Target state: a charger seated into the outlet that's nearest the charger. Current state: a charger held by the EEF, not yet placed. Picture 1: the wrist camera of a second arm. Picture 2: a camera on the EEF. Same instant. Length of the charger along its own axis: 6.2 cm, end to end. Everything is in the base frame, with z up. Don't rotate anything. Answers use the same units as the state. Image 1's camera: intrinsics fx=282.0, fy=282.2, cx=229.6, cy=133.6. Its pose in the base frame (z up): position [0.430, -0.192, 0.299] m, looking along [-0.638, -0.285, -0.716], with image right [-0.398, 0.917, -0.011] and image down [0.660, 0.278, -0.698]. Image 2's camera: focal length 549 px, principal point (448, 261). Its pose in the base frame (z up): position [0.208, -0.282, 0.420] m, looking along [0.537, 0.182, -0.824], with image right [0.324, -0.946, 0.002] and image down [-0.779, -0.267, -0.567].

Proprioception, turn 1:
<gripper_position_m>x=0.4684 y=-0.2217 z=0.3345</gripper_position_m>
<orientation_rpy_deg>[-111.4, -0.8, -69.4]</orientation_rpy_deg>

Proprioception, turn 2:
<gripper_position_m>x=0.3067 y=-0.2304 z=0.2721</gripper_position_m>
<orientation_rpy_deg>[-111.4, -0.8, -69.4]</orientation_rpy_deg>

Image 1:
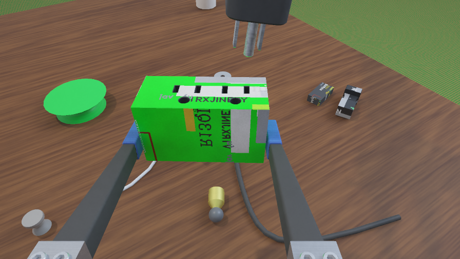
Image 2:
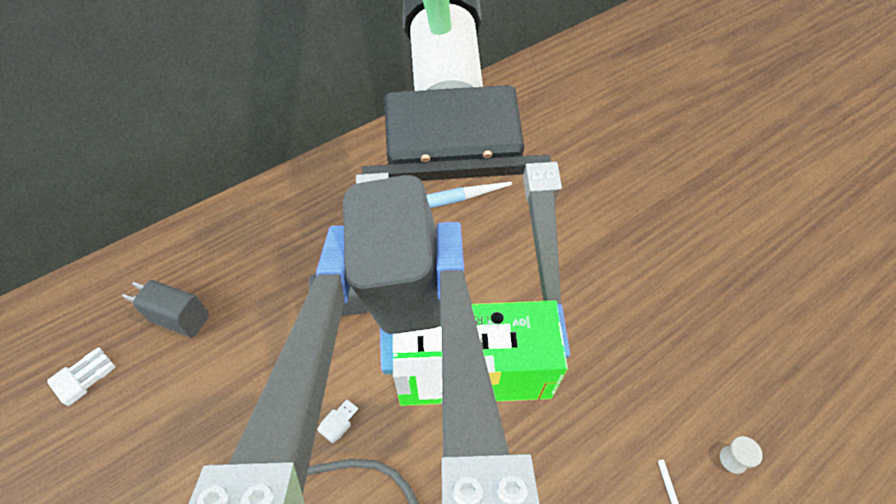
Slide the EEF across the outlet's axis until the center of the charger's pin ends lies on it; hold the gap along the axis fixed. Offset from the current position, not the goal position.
x=0.0012 y=-0.0056 z=0.0000
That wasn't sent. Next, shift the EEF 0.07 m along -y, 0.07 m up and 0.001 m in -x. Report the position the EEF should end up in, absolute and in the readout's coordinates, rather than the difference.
x=0.3057 y=-0.3004 z=0.3421
